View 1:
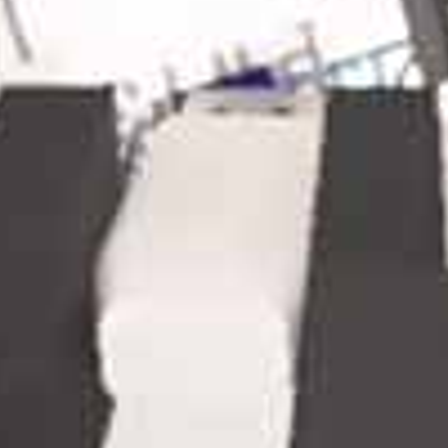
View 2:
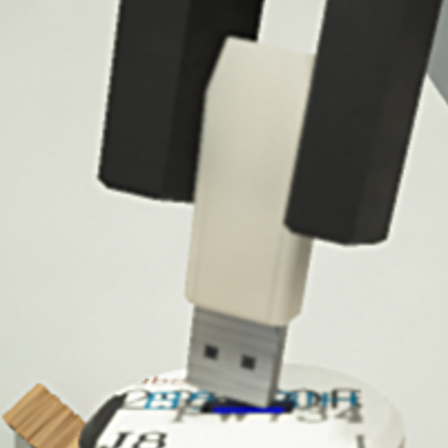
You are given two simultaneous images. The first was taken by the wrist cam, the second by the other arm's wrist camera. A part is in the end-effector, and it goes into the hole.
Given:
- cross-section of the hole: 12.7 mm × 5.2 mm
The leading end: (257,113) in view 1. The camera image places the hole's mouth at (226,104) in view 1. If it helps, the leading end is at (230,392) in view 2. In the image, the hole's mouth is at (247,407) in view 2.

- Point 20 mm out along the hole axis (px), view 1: (244,177)
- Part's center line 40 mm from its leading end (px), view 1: (201,329)
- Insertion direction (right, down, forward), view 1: [-0.16, -0.23, 0.96]
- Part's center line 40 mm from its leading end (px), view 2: (275,78)
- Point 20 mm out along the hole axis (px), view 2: (240,260)
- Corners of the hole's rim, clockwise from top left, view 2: (204,399), (295,399), (293,414), (198,414)
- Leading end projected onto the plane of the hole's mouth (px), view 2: (231,403)
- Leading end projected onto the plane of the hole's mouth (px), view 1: (255,108)

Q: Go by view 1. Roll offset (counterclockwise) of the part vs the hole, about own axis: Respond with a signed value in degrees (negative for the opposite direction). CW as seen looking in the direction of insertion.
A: -16

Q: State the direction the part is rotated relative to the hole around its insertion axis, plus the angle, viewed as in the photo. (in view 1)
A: clockwise, 16°

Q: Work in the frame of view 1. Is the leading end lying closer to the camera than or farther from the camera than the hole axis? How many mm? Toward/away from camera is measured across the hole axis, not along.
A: Farther, 1 mm

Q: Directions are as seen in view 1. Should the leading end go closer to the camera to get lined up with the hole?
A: Yes

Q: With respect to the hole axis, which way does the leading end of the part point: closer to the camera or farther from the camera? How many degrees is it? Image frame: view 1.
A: Closer, 1°

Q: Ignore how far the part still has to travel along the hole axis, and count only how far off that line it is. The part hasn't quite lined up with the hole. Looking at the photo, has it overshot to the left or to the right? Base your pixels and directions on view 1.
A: It has overshot to the right.

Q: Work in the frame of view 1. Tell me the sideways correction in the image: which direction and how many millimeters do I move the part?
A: Left, 2 mm

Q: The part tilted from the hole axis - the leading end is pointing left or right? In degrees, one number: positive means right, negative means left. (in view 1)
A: 11

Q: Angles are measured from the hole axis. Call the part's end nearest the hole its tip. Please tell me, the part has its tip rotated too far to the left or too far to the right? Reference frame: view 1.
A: Too far to the right.

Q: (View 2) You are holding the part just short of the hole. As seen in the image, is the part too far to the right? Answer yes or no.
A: No

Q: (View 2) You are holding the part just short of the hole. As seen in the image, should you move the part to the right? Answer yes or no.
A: Yes
